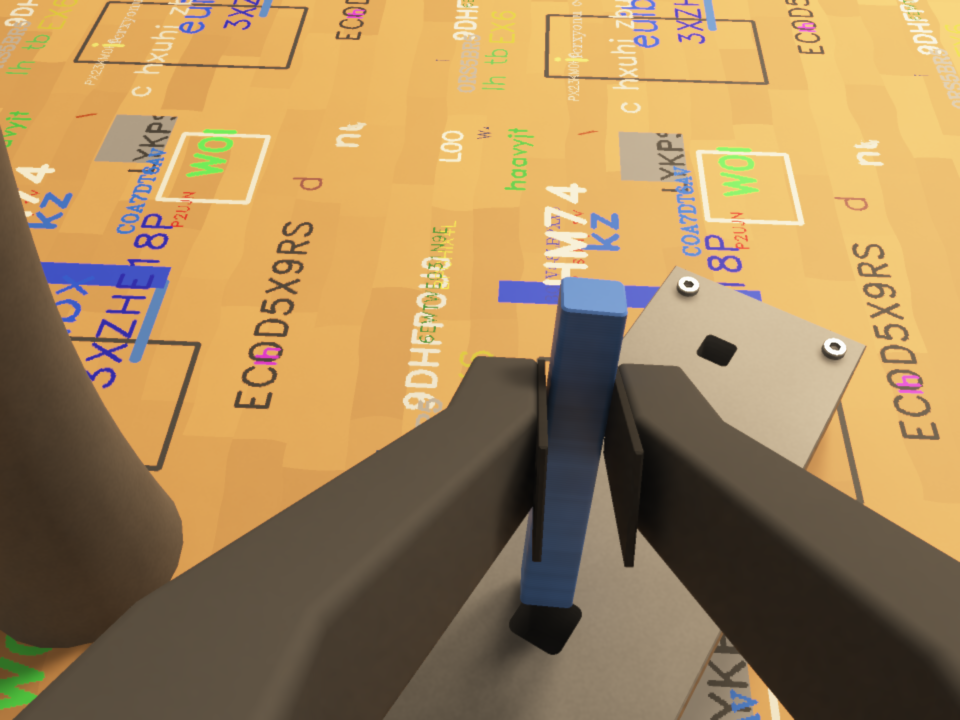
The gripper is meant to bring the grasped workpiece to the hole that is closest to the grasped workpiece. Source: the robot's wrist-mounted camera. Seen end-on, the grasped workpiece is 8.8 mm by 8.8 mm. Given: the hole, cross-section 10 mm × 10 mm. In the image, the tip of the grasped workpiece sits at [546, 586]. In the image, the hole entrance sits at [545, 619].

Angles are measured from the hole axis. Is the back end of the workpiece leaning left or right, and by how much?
Right, 2°

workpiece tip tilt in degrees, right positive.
-2

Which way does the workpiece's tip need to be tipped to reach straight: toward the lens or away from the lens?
Away from the lens, by 15°.

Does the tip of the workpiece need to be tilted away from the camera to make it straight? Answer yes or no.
yes

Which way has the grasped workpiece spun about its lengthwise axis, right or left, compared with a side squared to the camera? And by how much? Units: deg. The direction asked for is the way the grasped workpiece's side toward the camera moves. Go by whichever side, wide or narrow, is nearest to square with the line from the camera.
right, 7 degrees

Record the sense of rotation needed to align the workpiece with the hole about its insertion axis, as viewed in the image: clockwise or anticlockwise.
clockwise

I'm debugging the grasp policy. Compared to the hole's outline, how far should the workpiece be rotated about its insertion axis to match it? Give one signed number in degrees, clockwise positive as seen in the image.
29°

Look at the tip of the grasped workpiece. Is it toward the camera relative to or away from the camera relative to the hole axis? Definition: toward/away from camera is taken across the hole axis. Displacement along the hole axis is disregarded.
away

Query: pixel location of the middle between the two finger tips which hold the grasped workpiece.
[574, 406]

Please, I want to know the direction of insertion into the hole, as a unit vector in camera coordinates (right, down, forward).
[0.00, 0.64, 0.77]

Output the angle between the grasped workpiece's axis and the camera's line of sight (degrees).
41 degrees

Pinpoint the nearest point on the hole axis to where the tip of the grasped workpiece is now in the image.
[546, 611]

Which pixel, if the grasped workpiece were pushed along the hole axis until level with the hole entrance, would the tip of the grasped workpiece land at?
[545, 594]

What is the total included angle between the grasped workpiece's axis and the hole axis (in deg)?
15 degrees
